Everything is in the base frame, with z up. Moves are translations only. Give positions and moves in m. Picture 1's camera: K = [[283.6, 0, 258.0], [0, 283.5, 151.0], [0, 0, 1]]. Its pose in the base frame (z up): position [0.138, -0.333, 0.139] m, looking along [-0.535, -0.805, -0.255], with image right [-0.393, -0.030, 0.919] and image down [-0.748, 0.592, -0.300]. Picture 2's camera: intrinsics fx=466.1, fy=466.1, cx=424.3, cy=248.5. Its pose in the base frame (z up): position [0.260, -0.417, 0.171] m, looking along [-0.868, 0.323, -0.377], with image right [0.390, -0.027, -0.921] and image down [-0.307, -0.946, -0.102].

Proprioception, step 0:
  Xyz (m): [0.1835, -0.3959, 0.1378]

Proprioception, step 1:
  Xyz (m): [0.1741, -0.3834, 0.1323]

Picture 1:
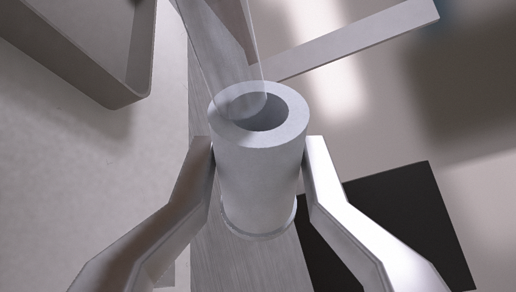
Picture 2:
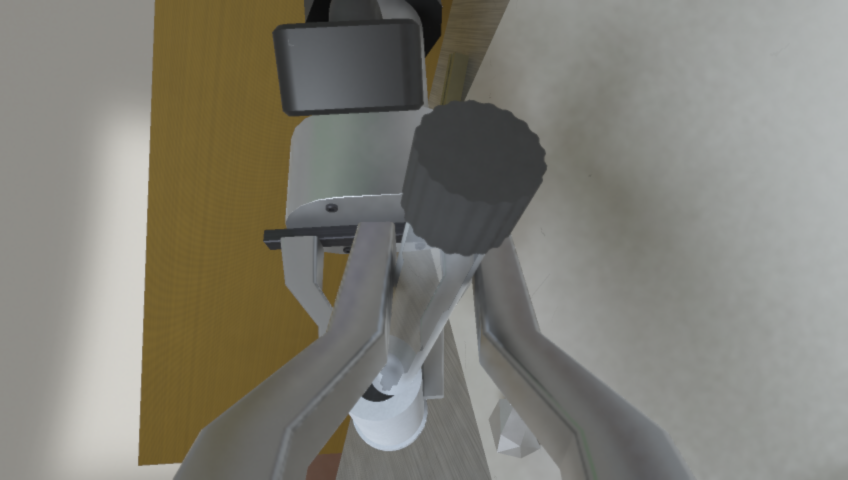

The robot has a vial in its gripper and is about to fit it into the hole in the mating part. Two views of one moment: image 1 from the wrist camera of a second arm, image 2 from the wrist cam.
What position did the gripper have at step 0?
[0.1835, -0.3959, 0.1378]
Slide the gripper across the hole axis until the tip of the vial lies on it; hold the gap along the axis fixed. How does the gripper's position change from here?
[-0.0019, 0.0000, 0.0043]
